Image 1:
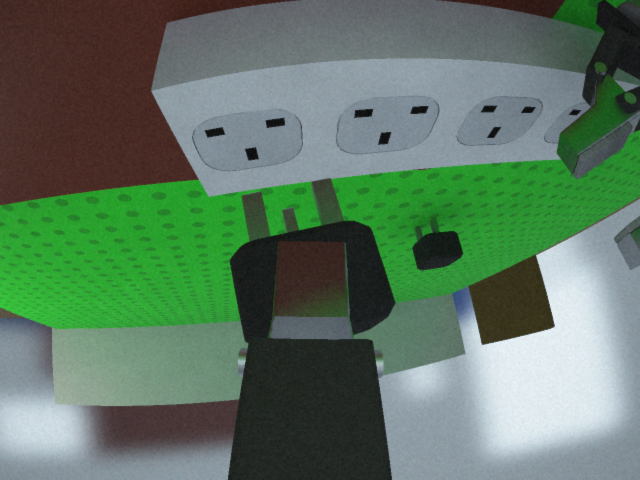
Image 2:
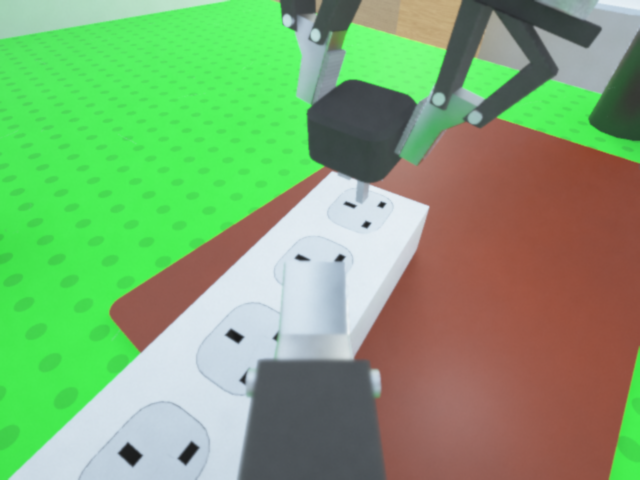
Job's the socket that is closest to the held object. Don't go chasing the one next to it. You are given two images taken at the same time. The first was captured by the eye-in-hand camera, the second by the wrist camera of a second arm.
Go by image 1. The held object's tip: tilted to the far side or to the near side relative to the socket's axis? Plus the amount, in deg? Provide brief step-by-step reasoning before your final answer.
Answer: Tip at (287, 202)
10 mm back along its center line: (293, 229)
If it were straight, that would be at (290, 230)
The difference has a component of 0.3 px to the near side
At about 1.19 px/mm, that's 0.3 / 1.19 = 0.3 mm
Its rear end leans asin(0.3 / 10) = 2° that way, so its tip points to the far side
=> far side, 2°

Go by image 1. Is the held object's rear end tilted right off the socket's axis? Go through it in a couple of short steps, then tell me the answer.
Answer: Tip at (287, 202)
10 mm back along its center line: (293, 229)
If it were straight, that would be at (290, 230)
The difference has a component of 2.8 px right
At about 3.06 px/mm, that's 2.8 / 3.06 = 0.9 mm
Its rear end leans asin(0.9 / 10) = 5° that way, so its tip points left
=> yes

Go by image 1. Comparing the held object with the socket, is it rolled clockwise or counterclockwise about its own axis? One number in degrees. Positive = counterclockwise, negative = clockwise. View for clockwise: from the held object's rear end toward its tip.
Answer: -3

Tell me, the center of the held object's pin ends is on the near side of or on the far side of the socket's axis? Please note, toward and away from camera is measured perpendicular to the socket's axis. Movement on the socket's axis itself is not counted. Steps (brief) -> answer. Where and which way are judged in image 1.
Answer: Image 1: tip at (287, 202), socket at (249, 143)
Image 2: tip at (356, 181), socket at (360, 209)
Let g be the gap along the axis, d the offset away from image 1's camera, and s the offset to the right in image 1
s ≈ 11.4 mm
In image 1 it looks 21.0 mm out along the axis: 0.79 g + 0.61 d - 0.03 s = 21.0
In image 2 it looks -3.8 mm across the axis (right is positive): -0.89 d - 0.45 s = -3.8
Solving: g = 28.2 mm, d = -1.5 mm
=> near side

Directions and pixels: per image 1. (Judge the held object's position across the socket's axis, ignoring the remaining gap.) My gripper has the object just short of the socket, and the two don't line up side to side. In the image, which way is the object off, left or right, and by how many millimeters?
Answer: Right, 11.4 mm

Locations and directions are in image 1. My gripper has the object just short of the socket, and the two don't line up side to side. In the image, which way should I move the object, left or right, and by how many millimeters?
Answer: Left, 11.4 mm

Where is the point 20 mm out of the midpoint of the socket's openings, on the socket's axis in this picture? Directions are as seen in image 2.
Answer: (363, 182)

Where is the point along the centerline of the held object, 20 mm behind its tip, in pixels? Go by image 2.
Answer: (359, 151)

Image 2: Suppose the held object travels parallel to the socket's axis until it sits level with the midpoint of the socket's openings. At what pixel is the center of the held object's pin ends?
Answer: (352, 219)

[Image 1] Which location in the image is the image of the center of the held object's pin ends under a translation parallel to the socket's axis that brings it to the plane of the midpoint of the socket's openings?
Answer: (278, 137)

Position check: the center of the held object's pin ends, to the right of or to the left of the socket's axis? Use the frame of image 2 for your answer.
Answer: left
